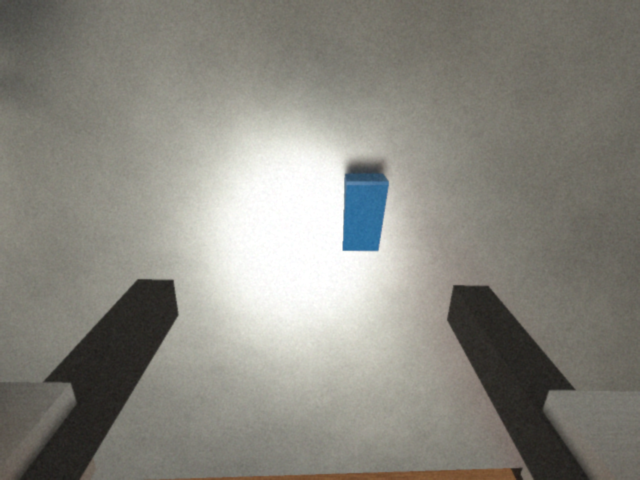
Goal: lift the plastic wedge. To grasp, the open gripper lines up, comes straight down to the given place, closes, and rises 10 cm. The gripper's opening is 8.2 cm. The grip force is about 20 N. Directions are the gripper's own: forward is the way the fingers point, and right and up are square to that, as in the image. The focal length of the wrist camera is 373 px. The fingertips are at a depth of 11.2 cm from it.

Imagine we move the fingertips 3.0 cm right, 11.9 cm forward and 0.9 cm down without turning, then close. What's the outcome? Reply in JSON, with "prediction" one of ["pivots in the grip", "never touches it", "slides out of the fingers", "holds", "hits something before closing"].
{"prediction": "holds"}

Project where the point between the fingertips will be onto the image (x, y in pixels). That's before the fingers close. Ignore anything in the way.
(365, 207)

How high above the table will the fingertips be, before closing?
1.0 cm

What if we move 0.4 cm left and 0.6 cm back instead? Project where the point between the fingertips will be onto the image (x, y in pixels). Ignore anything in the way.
(300, 310)

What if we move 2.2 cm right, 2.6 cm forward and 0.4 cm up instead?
(376, 252)

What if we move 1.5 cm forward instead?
(314, 275)

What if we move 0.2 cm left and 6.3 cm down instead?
(305, 447)
